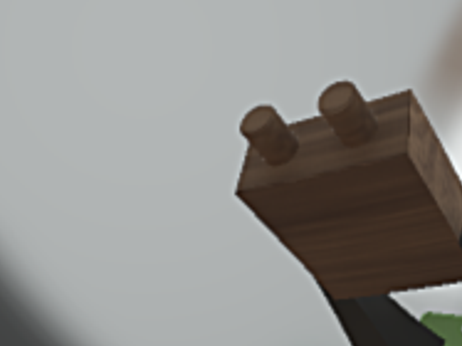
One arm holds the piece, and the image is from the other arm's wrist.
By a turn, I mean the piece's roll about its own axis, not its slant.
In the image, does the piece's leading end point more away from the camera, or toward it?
Toward
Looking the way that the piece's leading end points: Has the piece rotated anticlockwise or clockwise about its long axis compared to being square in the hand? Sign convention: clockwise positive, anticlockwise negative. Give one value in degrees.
14
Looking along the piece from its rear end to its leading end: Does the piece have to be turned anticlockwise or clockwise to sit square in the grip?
Anticlockwise
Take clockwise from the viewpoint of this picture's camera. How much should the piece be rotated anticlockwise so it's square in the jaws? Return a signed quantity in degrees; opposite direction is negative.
-14
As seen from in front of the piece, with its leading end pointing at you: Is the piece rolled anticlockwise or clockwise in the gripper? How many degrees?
Anticlockwise, 14°
